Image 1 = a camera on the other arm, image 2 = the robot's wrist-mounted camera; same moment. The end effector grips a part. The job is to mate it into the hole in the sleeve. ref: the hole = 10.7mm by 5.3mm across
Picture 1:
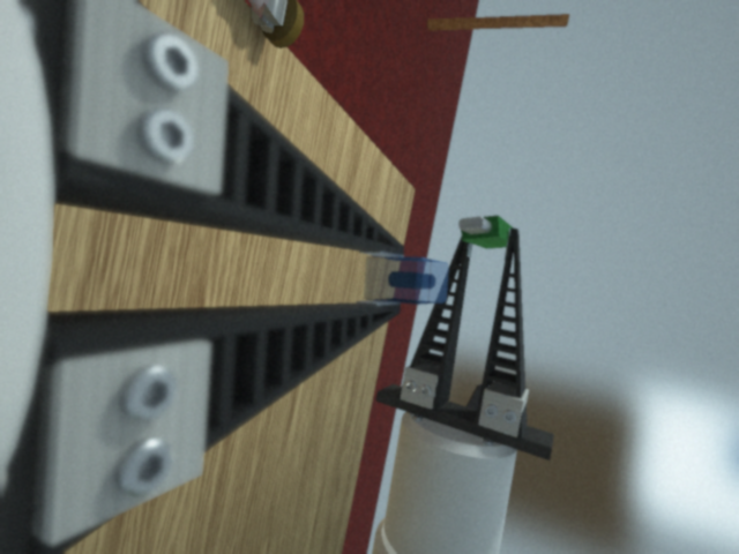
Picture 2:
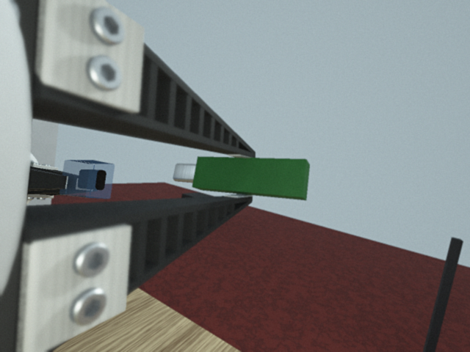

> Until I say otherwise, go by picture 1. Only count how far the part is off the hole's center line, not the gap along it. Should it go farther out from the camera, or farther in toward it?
Farther out from the camera, 2 mm.

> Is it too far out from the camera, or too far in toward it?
Too far in toward the camera, 2 mm.

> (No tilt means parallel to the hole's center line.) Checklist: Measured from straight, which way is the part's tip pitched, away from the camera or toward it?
The tip is pitched 2° toward the camera.

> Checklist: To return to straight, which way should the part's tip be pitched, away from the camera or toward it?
The tip should be pitched 2° away from the camera.

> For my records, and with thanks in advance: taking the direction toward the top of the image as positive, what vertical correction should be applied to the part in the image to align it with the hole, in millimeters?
-26 mm
